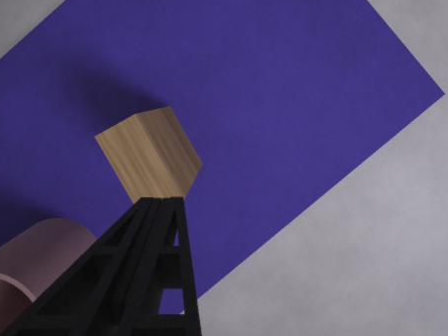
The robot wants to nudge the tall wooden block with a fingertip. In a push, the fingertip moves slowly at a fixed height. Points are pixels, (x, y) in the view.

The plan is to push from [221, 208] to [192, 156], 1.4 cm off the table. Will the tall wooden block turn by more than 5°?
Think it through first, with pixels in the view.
In the view, it goes mostly up.
The center of mass is at [159, 152]. Projected to the push's height, it's at [169, 145].
The push's line passes right of the center of mass.
Pushing up, right of the center of mass, turns it counterclockwise.
Answer: Yes
